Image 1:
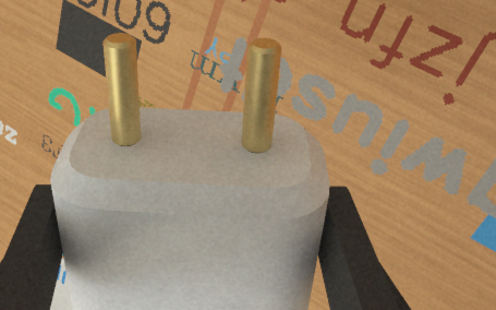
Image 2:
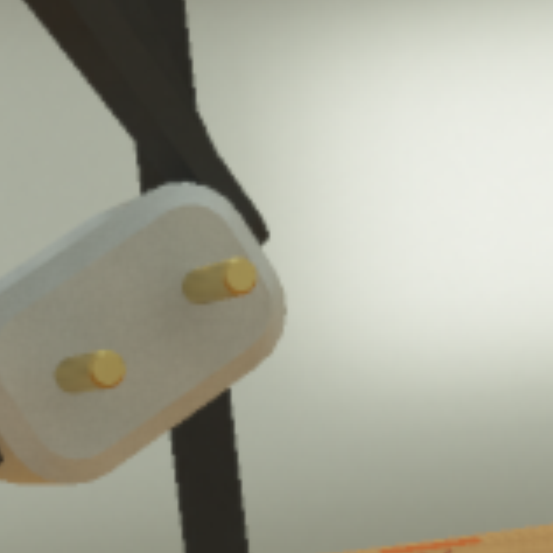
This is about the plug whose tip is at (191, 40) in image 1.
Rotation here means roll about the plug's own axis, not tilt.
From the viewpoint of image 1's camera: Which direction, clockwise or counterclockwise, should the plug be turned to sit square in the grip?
Counterclockwise
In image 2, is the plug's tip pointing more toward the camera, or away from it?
Toward
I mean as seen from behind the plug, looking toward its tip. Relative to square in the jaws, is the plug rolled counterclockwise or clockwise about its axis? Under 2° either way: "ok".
Counterclockwise
